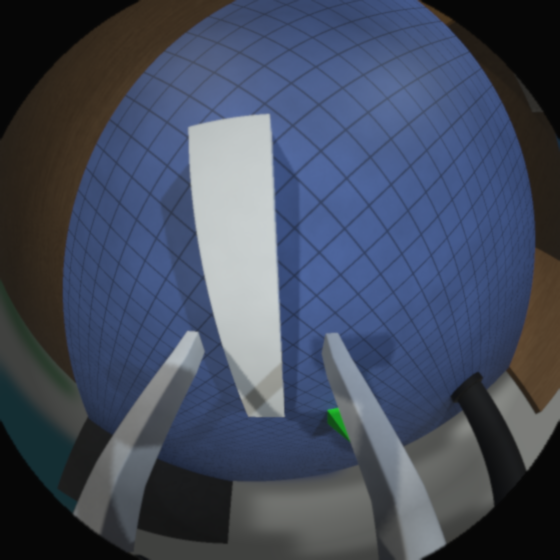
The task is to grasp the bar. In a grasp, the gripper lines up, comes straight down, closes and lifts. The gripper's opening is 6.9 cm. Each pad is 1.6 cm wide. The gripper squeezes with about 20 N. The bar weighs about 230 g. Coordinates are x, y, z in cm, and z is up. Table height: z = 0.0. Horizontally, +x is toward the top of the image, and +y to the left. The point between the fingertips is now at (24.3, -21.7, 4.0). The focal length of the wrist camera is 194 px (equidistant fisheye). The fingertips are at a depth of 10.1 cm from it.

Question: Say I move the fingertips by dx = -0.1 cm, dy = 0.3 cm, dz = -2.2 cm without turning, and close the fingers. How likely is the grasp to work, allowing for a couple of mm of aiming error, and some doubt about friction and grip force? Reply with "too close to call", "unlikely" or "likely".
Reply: likely

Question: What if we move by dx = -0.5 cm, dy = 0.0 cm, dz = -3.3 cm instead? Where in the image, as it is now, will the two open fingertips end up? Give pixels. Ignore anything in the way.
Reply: (217, 316) and (313, 316)

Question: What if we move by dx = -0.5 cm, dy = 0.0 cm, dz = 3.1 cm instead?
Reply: (187, 391) and (332, 396)
